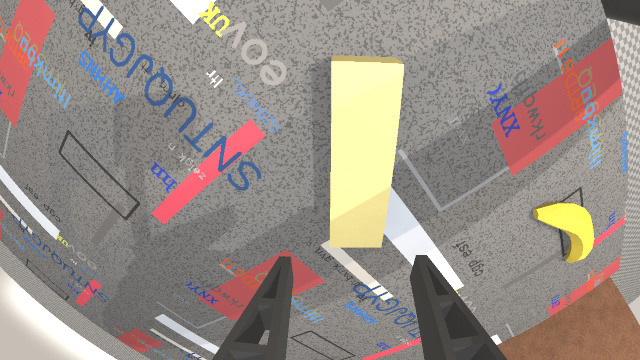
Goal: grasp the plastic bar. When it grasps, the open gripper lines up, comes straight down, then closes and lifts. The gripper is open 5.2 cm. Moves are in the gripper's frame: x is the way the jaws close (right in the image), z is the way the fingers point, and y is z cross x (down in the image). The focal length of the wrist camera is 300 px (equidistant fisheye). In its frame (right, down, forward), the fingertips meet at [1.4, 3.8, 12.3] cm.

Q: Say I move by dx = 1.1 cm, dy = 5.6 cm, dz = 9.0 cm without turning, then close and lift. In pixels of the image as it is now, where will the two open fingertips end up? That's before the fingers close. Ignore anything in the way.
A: [323, 229] and [389, 228]

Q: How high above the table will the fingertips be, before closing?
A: 0.8 cm

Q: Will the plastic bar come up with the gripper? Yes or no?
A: Yes

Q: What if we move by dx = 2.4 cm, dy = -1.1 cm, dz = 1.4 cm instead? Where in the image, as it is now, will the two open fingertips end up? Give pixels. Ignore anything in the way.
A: [348, 227] and [459, 224]

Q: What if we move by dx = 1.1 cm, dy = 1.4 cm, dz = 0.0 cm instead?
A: [317, 288] and [428, 285]

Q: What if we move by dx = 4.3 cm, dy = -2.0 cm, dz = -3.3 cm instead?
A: [416, 303] and [545, 285]

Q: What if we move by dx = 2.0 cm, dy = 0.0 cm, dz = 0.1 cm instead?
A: [339, 266] and [453, 262]
